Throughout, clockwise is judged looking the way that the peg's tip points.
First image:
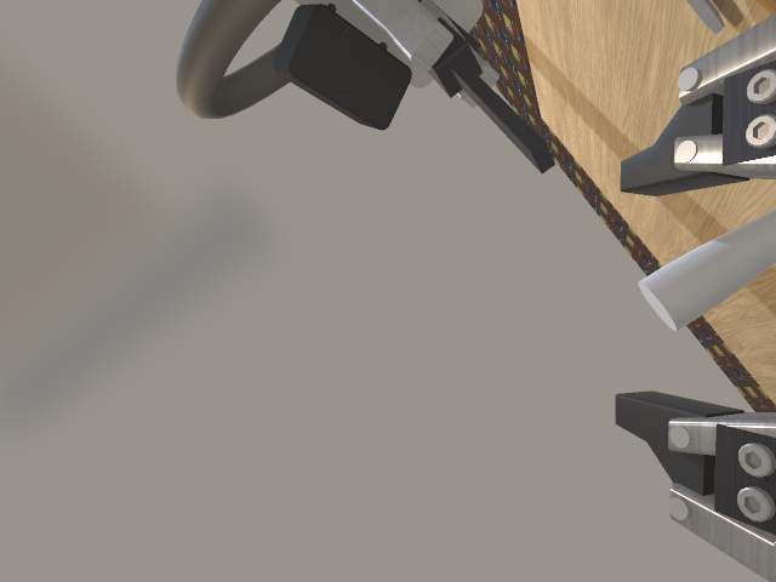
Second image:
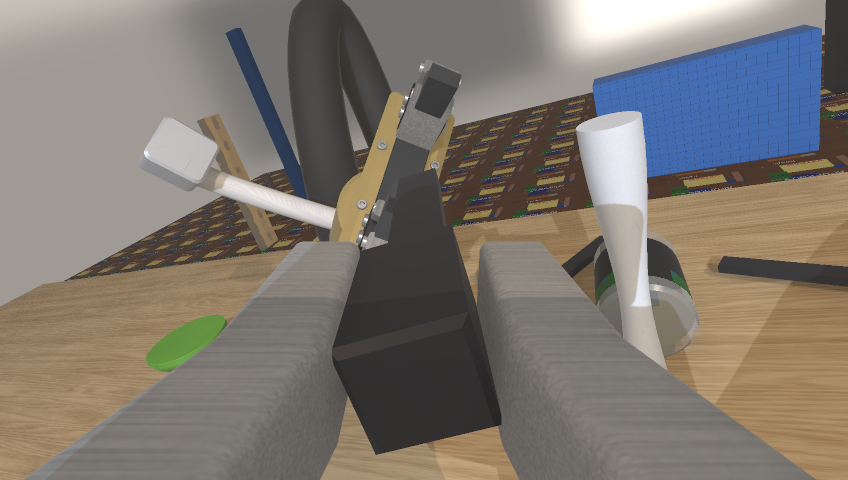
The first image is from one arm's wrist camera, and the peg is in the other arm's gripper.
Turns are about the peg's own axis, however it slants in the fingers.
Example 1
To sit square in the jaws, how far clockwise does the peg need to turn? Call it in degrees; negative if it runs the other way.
17
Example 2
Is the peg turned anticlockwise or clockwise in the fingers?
anticlockwise
